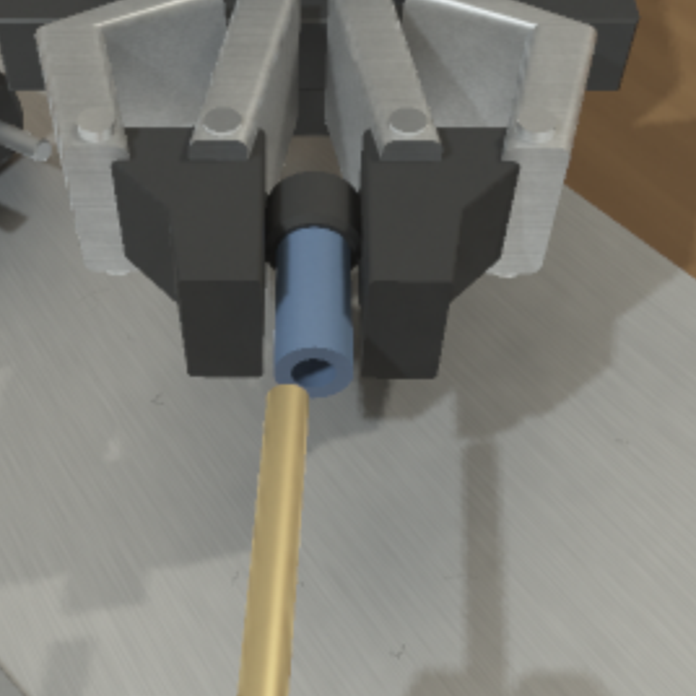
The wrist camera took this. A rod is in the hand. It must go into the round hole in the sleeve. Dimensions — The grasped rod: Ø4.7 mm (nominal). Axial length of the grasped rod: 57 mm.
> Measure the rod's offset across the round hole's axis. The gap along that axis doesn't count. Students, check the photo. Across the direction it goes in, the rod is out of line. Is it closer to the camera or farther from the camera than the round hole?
Closer

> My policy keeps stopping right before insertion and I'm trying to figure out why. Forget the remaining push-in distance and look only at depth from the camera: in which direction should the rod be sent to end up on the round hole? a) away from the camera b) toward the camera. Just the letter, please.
a

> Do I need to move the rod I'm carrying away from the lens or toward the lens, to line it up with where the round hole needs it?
I need to move it away from the lens.

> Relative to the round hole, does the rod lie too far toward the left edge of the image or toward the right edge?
It lies too far toward the left edge.

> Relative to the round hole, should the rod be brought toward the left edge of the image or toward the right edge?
It should be brought toward the right edge.

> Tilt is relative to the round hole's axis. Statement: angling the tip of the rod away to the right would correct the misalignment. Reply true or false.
false

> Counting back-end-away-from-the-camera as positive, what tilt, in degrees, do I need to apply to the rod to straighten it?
3 degrees

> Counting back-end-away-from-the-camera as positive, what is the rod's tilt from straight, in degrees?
-3 degrees

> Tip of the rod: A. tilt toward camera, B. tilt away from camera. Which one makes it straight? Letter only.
A
